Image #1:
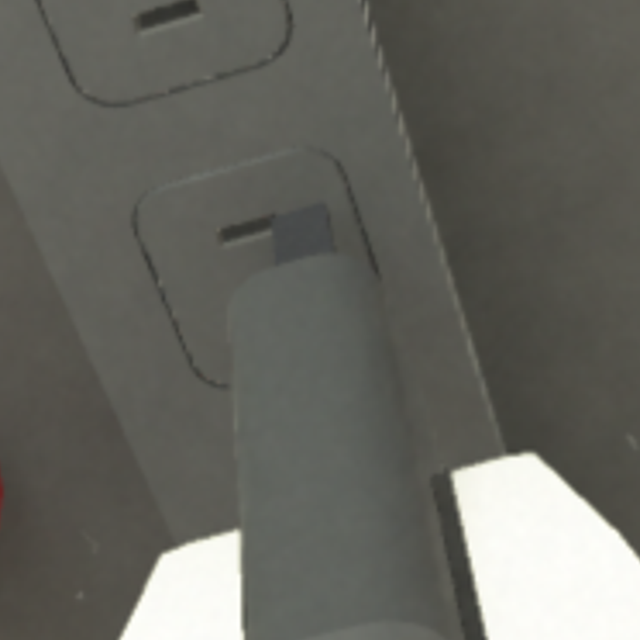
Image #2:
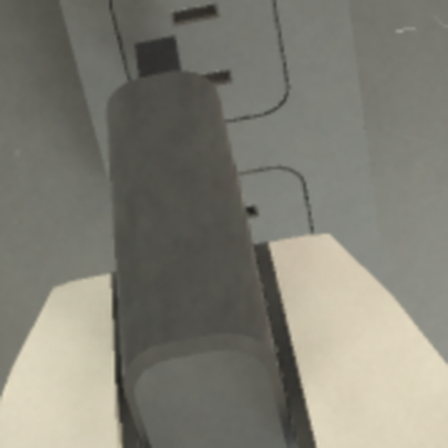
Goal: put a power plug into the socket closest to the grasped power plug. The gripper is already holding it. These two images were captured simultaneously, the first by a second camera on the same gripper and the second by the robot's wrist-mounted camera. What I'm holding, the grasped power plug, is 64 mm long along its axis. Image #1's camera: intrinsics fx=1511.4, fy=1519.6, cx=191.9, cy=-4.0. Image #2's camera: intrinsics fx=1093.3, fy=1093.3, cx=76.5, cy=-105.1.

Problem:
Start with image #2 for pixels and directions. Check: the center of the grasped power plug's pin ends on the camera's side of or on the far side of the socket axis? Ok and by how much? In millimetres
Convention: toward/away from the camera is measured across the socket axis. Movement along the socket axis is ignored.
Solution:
2.2 mm to the far side
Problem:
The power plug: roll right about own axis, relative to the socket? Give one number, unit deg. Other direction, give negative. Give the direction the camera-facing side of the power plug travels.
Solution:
-1
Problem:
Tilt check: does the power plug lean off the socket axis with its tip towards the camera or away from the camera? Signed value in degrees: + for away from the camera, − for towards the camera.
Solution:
0
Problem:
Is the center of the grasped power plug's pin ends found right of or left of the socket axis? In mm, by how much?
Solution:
6.4 mm left
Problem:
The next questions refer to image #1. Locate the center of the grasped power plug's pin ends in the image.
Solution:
(316,256)
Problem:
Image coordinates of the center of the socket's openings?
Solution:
(265,273)
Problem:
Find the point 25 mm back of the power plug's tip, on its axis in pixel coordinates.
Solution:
(339,412)
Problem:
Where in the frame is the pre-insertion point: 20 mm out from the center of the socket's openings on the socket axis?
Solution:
(277,394)
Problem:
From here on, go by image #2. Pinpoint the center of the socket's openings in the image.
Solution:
(201,48)
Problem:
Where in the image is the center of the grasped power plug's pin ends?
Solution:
(164,74)
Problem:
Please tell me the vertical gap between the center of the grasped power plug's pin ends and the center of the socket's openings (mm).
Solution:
2.2
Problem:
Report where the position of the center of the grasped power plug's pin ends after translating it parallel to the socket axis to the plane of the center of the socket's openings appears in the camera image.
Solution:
(162,66)
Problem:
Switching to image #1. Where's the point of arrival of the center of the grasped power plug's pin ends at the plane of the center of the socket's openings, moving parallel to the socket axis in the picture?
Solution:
(314,245)
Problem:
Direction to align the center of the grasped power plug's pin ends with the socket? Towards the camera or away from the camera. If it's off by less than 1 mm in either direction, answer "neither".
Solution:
away
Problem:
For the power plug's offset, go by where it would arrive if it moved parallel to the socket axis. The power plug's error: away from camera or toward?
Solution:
Toward the camera.
